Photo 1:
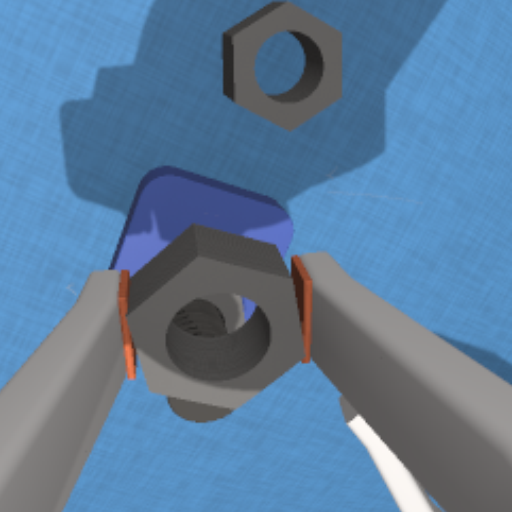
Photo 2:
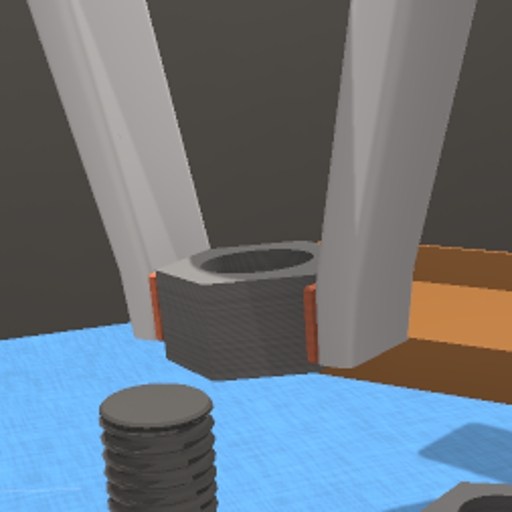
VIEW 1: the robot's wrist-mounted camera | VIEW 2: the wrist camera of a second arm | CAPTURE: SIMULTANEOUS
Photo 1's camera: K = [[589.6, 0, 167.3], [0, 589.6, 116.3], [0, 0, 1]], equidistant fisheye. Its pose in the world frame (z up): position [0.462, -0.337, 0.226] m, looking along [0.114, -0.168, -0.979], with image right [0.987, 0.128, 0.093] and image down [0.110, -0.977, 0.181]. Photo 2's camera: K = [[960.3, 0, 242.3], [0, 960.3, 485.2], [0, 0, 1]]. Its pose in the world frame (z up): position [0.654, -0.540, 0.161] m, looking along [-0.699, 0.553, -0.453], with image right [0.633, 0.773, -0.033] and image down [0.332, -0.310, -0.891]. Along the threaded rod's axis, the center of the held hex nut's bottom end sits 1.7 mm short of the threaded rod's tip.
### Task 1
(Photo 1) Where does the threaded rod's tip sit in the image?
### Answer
(206, 394)
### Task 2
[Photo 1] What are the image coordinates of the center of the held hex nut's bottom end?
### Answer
(211, 298)
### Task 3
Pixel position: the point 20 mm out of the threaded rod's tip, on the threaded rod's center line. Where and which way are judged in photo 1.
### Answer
(218, 438)
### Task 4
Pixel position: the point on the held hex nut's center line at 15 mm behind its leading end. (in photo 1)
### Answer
(216, 327)
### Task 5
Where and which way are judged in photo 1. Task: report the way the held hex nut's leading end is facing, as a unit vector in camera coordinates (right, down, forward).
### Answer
[-0.02, -0.19, 0.98]
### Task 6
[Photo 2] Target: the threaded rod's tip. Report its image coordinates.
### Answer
(155, 402)
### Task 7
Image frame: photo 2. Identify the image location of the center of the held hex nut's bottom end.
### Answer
(264, 351)
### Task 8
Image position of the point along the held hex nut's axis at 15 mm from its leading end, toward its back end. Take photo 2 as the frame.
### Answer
(258, 285)
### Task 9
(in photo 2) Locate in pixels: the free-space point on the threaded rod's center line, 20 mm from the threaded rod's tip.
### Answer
(147, 306)
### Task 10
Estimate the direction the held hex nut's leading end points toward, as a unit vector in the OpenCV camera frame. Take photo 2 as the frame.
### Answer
[0.09, 0.91, 0.41]
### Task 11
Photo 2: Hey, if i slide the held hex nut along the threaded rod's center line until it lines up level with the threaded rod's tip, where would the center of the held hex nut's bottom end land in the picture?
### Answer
(264, 358)
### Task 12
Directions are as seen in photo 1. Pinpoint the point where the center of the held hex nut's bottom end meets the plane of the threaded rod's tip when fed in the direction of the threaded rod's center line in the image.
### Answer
(210, 295)
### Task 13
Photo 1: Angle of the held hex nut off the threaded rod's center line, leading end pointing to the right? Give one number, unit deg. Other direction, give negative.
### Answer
4
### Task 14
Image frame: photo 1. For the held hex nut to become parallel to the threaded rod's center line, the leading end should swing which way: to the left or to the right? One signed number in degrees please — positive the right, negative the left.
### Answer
-4
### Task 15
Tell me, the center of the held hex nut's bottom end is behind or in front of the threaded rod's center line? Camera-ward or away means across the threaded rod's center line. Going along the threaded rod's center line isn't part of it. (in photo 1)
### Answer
in front
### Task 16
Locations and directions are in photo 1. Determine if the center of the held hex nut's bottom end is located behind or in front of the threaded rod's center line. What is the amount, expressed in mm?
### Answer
32.1 mm in front
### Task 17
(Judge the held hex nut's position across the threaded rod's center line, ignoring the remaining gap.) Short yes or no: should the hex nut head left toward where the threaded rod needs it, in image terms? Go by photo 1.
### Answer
Yes
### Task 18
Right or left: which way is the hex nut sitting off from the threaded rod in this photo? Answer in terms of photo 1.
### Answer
right
